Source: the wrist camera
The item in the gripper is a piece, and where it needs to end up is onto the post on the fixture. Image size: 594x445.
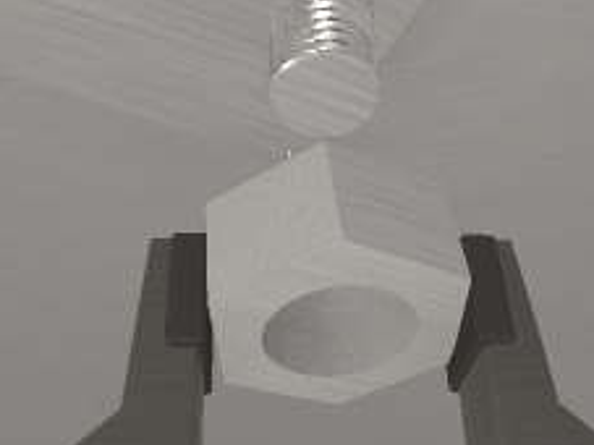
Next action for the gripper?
Tilt the piece's back end 7° left and 3° away from the camera, pivoting on its leading end. Then slide it straight on.
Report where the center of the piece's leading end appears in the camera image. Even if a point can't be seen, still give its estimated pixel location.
(325, 237)
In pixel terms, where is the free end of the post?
(324, 98)
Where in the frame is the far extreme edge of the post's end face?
(324, 136)
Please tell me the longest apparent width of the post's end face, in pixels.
106 px
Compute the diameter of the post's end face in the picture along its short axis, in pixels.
80 px
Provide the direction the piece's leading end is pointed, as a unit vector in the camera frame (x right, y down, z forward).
[-0.05, -0.79, 0.61]
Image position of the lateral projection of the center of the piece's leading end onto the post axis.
(325, 237)
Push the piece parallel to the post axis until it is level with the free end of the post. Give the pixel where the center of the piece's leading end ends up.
(324, 98)
